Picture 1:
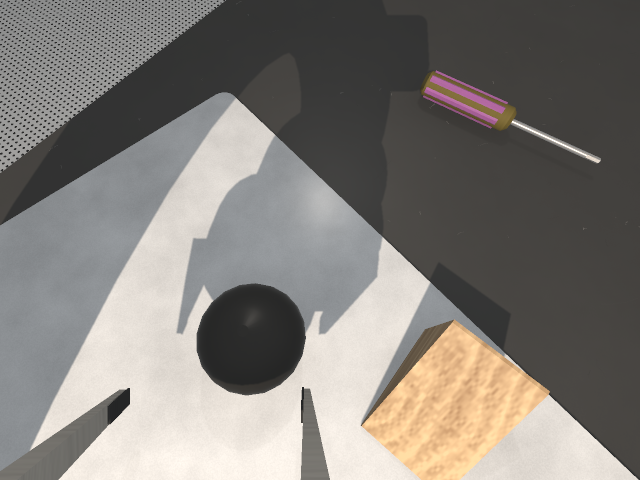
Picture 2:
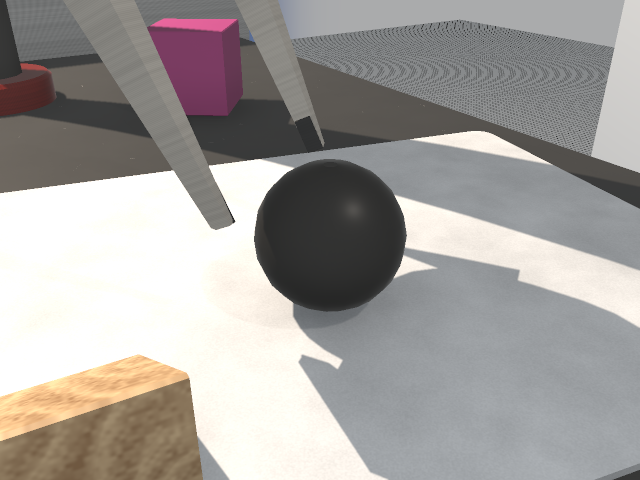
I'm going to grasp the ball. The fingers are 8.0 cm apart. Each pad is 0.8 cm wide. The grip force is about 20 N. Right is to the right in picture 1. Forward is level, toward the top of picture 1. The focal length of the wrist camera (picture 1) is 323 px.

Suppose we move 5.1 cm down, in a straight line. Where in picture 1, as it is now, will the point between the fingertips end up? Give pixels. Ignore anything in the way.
(238, 388)

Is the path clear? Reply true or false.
false

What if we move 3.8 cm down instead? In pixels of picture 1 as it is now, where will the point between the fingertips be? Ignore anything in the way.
(233, 390)

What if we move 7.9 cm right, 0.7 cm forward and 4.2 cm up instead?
(407, 382)

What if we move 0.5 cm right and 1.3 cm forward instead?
(231, 366)

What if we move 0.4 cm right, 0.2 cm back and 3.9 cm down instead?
(240, 394)

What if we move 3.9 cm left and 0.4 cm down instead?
(137, 394)
